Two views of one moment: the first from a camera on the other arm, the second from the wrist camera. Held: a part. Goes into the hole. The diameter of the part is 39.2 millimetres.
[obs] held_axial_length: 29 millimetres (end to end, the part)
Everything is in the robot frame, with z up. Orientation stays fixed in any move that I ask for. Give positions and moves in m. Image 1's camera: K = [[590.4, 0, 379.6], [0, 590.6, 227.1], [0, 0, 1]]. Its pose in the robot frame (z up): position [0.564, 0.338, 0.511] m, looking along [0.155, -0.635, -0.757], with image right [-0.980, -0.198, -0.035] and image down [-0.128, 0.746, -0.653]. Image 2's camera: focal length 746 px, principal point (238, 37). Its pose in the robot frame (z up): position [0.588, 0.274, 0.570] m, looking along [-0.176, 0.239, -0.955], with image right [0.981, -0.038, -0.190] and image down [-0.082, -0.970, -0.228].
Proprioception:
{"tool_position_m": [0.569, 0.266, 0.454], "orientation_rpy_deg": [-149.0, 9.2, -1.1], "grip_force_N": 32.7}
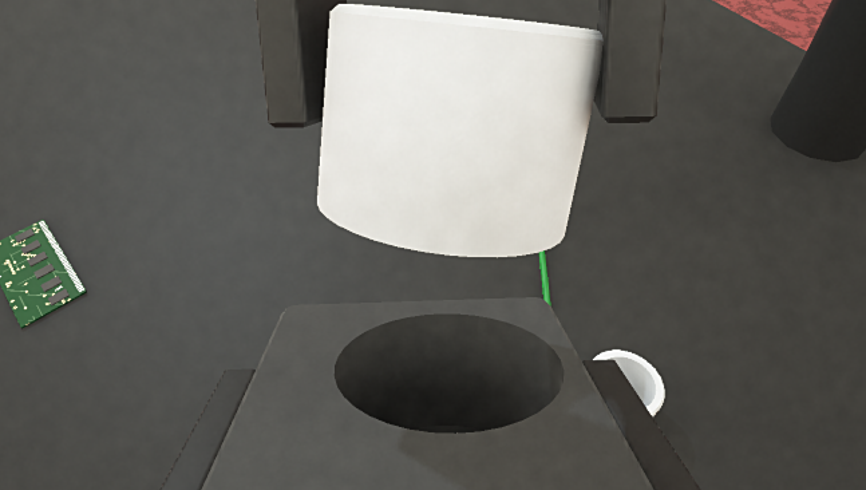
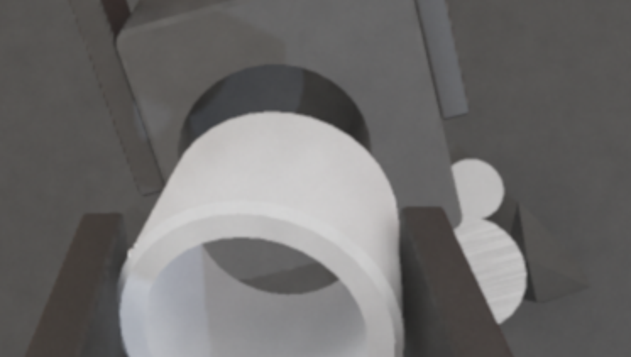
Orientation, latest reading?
[-149.0, 9.2, -1.1]
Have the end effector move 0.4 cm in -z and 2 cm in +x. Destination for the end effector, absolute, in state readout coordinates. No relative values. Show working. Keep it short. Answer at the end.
Now at [0.569, 0.266, 0.454]
Move by [0.020, 0.000, -0.004]
x: 0.569 + 0.020 = 0.589
y: 0.266 + 0.000 = 0.266
z: 0.454 - 0.004 = 0.450
Answer: [0.589, 0.266, 0.450]
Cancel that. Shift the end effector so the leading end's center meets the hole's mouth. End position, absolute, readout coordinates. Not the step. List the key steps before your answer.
Now at [0.569, 0.266, 0.454]
Move by [-0.004, 0.013, -0.026]
x: 0.569 - 0.004 = 0.565
y: 0.266 + 0.013 = 0.279
z: 0.454 - 0.026 = 0.428
Answer: [0.565, 0.279, 0.428]
